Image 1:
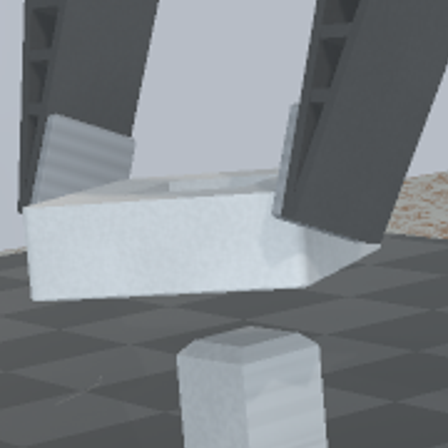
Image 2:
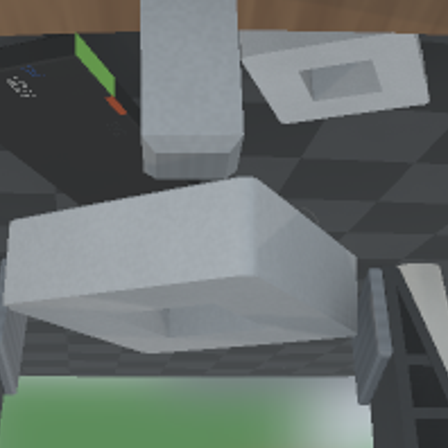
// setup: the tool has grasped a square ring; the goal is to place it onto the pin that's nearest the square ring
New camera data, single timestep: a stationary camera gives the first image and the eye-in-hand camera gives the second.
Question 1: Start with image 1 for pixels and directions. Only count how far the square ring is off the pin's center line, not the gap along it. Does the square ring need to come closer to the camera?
No.

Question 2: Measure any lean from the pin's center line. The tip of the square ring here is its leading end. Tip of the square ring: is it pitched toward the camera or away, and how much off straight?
Toward, 3°

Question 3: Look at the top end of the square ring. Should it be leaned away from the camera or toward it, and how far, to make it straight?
Toward the camera, 3 degrees

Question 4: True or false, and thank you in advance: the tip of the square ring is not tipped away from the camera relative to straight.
True

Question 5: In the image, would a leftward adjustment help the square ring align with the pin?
No
